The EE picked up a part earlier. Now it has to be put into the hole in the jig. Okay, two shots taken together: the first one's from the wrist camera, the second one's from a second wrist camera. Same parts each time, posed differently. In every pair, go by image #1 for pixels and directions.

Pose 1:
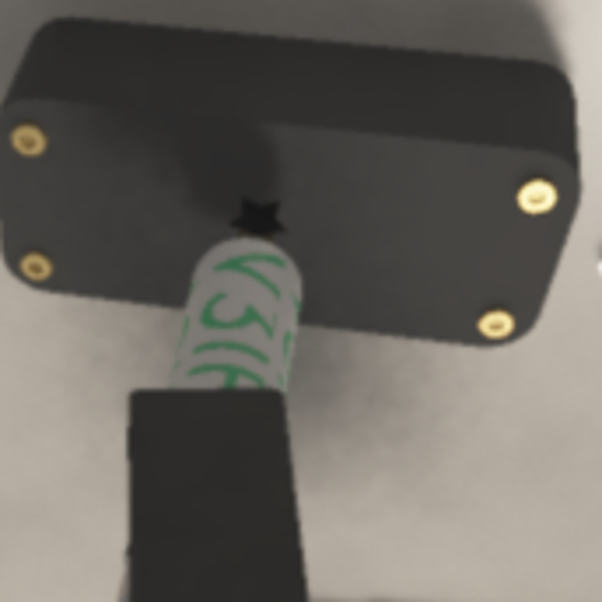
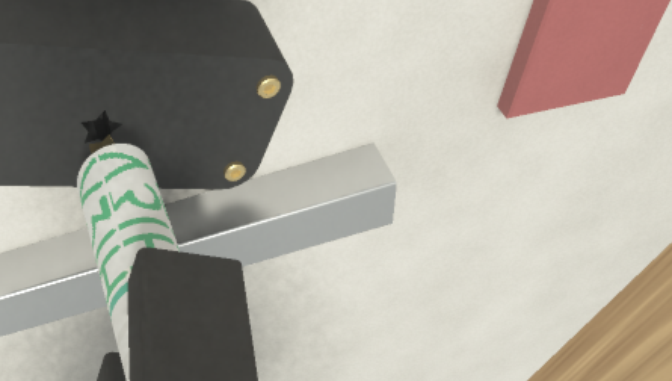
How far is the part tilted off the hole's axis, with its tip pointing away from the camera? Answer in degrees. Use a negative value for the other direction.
0

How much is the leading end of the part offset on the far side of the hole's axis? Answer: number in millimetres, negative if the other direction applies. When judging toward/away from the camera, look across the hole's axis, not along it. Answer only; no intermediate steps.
0.0

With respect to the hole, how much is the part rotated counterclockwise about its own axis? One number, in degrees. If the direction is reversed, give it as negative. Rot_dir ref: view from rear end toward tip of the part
0
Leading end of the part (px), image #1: (254, 249)
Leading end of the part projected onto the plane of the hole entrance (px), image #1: (260, 221)
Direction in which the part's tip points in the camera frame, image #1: [0.21, -0.77, 0.61]

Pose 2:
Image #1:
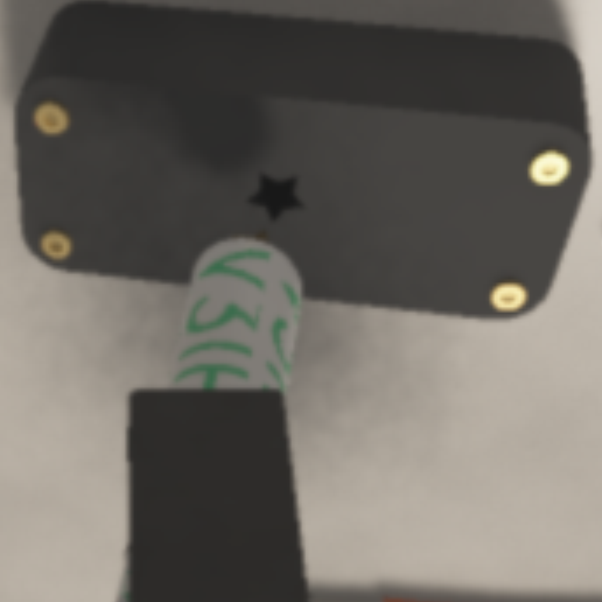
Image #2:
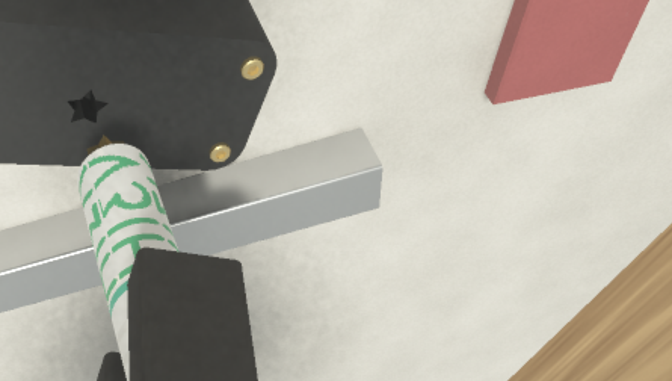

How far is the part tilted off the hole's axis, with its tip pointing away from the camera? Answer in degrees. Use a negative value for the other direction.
-1

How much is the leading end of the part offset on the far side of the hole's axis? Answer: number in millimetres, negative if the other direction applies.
0.0

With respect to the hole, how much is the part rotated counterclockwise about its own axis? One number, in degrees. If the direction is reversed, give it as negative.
17
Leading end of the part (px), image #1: (254, 249)
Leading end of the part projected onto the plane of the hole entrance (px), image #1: (264, 194)
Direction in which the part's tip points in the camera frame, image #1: [0.21, -0.77, 0.61]

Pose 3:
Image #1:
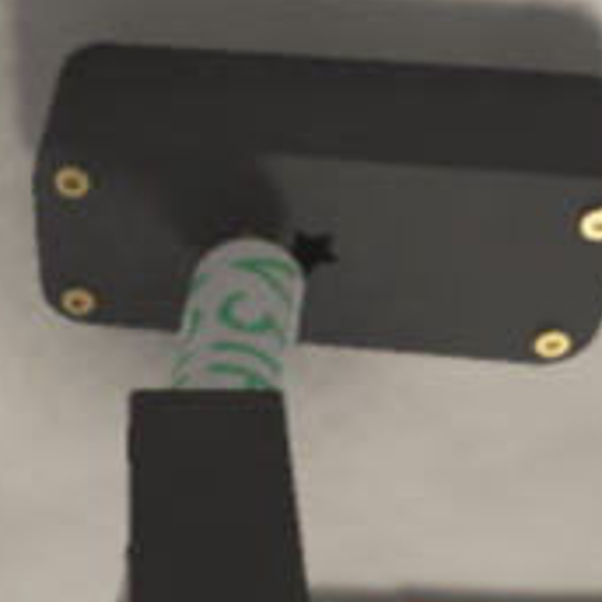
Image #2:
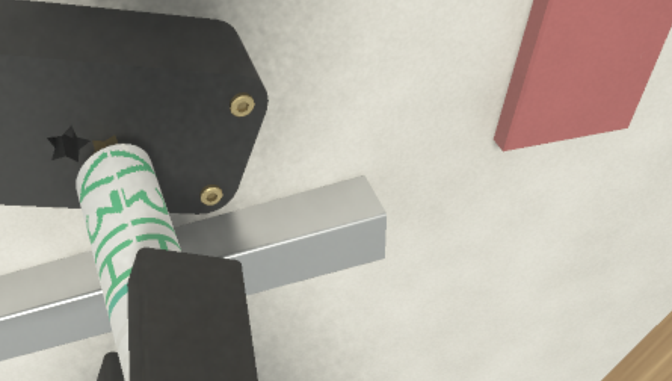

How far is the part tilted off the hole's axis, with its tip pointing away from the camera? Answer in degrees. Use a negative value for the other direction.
4

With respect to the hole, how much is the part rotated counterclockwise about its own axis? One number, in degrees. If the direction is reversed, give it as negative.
-17
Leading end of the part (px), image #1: (254, 249)
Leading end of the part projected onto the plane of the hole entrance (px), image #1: (254, 247)
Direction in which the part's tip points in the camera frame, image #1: [0.21, -0.77, 0.61]

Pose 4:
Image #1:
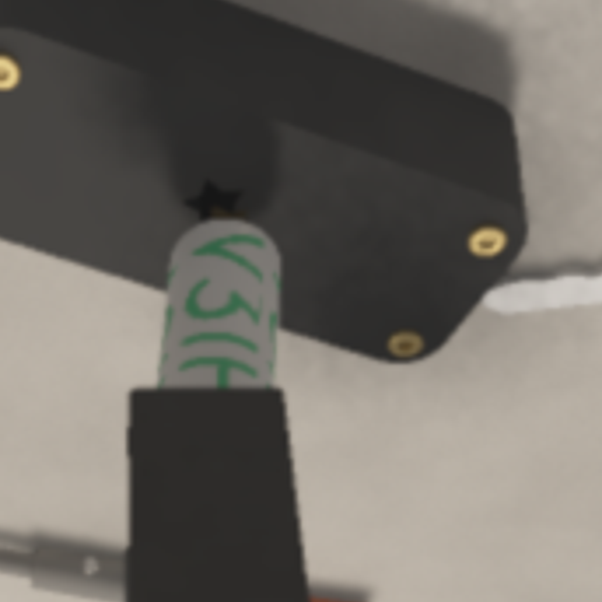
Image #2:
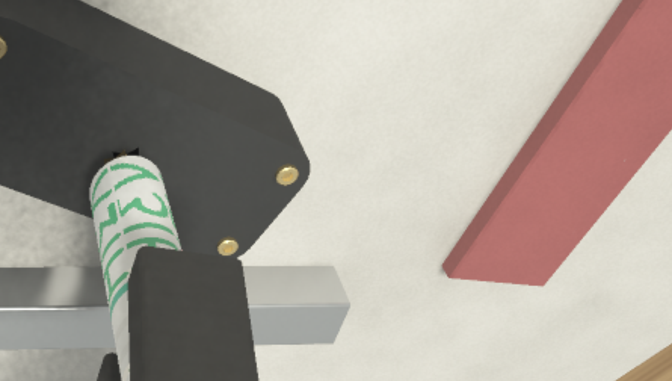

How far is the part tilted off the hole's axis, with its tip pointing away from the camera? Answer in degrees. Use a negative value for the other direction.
0

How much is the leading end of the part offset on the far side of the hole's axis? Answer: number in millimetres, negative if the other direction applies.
1.3

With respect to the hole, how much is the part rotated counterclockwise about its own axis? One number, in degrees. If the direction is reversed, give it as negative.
19
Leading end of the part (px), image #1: (228, 225)
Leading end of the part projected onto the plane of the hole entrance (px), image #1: (229, 213)
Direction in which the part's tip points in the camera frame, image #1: [0.12, -0.82, 0.56]
